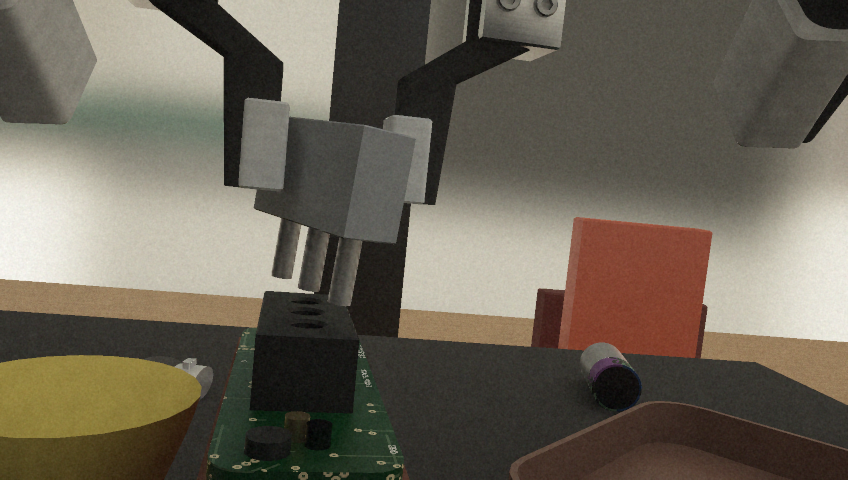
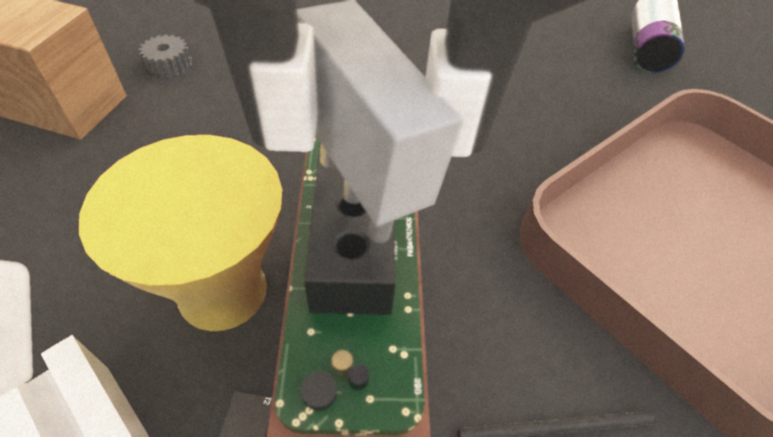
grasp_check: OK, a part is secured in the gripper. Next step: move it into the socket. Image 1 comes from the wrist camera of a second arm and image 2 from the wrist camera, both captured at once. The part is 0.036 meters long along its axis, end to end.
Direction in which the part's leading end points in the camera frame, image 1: [-0.19, 0.98, 0.08]
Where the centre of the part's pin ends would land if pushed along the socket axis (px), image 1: [306, 313]
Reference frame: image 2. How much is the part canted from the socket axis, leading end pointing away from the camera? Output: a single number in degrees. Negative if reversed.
+0.5
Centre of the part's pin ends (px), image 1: [308, 289]
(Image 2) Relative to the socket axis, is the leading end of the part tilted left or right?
Left
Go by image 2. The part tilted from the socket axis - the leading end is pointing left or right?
Left
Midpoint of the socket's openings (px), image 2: [353, 203]
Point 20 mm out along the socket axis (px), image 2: [353, 141]
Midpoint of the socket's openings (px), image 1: [306, 311]
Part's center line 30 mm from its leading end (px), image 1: [333, 153]
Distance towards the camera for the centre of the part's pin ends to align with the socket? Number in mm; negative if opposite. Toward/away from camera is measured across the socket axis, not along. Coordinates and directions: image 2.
-2.1
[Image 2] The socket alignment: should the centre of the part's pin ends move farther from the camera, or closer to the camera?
Farther
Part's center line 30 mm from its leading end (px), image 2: [368, 88]
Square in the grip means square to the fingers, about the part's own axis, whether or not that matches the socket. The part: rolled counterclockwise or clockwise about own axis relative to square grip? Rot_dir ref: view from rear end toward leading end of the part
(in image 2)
Counterclockwise
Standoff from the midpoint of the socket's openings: 5.3 mm
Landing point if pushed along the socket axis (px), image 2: [353, 210]
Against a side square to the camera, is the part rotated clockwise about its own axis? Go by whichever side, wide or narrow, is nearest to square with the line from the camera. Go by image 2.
No
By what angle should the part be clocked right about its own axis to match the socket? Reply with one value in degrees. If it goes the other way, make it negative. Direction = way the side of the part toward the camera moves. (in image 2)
-30.3
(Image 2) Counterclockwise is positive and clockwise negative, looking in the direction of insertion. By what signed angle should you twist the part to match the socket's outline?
-30.3°
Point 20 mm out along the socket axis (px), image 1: [313, 221]
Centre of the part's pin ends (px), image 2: [353, 195]
